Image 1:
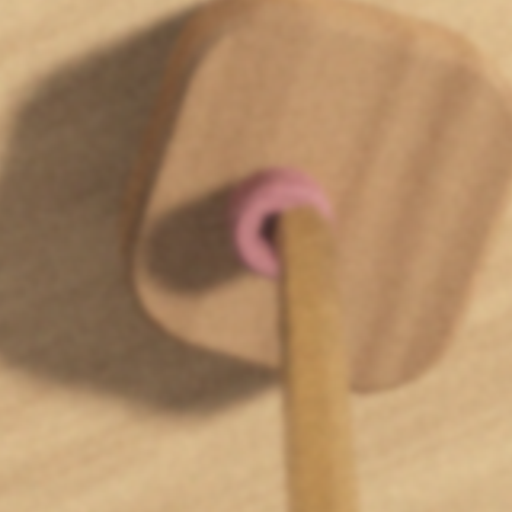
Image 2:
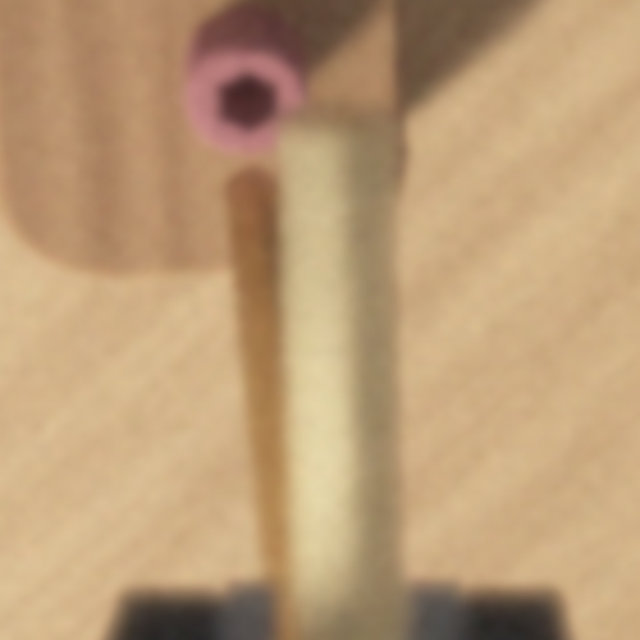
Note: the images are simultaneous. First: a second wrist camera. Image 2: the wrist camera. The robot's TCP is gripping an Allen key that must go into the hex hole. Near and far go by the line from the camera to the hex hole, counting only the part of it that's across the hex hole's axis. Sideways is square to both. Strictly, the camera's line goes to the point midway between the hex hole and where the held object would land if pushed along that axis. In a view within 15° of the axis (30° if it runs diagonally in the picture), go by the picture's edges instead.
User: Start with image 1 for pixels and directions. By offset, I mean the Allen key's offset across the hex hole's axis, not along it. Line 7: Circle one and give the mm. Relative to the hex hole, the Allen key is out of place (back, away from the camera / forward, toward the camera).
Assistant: Forward, toward the camera, 2 mm
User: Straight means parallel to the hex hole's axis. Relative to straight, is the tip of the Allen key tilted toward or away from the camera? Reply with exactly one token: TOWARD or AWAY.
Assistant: TOWARD
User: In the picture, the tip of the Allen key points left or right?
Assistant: right
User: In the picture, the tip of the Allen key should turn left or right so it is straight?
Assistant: left
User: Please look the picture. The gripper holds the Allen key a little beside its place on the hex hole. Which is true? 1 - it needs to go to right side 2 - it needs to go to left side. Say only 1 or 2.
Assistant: 2
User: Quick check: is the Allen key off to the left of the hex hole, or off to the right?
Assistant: It's off to the right.
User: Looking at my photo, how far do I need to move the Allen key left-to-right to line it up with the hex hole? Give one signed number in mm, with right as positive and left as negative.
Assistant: -1 mm
